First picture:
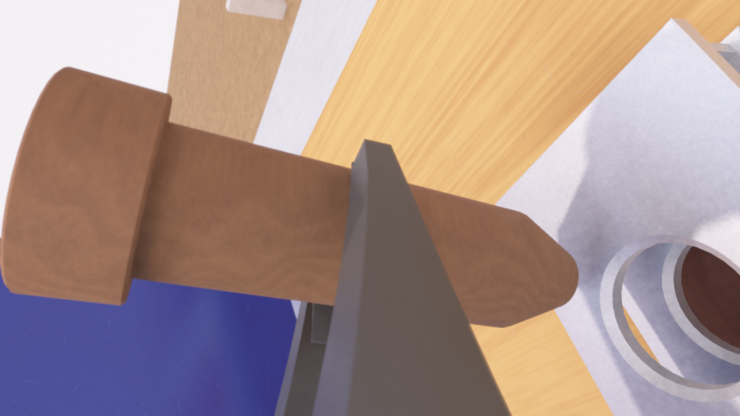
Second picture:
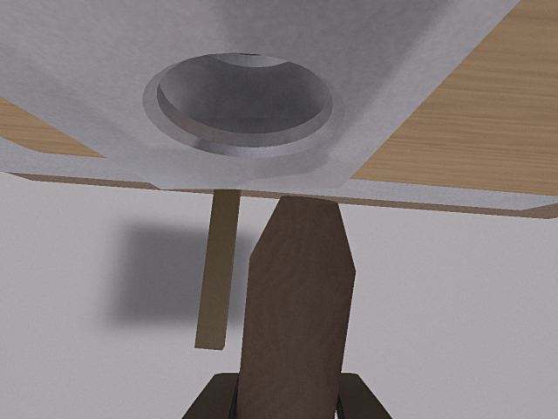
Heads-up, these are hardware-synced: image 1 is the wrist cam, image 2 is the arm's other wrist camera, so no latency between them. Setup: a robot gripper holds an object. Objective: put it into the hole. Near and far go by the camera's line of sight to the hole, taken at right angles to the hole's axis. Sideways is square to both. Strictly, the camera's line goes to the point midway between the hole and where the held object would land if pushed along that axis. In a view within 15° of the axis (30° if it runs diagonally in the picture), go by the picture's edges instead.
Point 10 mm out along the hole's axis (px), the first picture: (645, 327)
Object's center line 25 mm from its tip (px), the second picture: (298, 292)
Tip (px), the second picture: (309, 199)
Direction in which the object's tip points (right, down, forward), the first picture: [0.90, 0.20, 0.38]
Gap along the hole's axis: 11 mm
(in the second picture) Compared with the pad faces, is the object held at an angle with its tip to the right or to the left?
Right
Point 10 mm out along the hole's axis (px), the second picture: (247, 173)
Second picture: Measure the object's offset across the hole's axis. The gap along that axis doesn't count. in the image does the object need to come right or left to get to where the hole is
left
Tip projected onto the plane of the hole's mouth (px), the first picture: (585, 270)
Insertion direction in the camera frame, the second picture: [-0.01, -0.99, 0.17]
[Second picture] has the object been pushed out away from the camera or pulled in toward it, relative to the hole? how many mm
pushed out away from the camera, 19 mm
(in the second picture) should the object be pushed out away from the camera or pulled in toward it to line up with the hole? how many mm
pulled in toward the camera, 19 mm
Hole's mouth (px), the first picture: (673, 316)
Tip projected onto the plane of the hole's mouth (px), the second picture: (308, 158)
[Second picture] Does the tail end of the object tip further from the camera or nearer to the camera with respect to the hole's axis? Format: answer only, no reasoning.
Further
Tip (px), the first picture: (555, 278)
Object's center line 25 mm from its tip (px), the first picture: (472, 262)
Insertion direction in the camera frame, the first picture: [0.88, -0.11, 0.47]
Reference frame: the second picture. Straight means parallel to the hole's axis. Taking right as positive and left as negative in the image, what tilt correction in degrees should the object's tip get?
-6.5°
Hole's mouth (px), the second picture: (247, 123)
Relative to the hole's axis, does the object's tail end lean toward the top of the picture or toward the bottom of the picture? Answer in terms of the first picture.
Up
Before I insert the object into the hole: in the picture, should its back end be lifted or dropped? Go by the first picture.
Dropped
